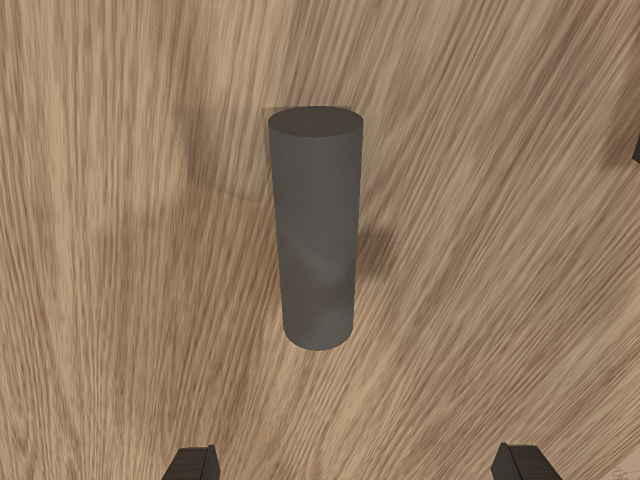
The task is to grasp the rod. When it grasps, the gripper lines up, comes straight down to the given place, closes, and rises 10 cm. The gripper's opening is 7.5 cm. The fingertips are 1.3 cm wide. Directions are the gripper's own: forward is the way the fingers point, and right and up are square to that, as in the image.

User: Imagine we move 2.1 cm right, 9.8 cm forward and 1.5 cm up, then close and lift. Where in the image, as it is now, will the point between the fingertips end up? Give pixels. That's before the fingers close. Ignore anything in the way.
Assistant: [387, 220]

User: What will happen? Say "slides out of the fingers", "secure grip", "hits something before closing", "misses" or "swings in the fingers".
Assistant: hits something before closing
